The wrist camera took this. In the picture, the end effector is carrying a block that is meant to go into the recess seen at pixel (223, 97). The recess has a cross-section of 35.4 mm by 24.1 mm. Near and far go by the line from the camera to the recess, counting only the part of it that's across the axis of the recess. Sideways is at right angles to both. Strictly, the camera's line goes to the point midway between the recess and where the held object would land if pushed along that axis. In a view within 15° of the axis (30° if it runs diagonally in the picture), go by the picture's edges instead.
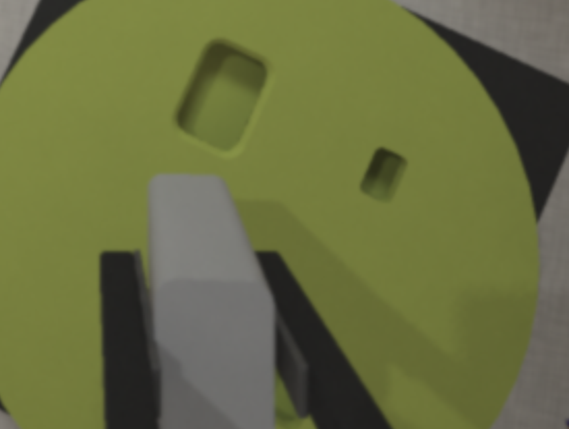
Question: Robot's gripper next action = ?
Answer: Swing the block's rear end 4° right and 3° towards the camera, pivoting on its leading end. Turn it 26° clockwise, as seen from its rear end. Move the block 31.5 mm right and 16.6 mm towards the camera. Then guide it straight in.
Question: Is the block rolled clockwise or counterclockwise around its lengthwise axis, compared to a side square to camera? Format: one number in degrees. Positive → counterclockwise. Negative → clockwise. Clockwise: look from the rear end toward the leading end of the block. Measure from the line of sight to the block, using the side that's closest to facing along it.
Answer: -11
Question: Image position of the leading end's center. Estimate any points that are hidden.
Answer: (188, 234)
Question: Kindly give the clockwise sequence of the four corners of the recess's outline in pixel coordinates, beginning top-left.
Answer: (213, 38), (274, 67), (233, 157), (172, 127)
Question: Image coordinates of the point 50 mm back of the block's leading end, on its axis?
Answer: (213, 367)
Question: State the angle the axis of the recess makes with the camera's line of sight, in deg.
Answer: 14°
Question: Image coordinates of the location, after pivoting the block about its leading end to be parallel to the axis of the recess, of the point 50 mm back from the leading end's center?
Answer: (222, 345)
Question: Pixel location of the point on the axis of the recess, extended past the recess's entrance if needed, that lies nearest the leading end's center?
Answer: (253, 125)
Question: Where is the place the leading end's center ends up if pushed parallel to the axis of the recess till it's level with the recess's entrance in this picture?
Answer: (172, 182)
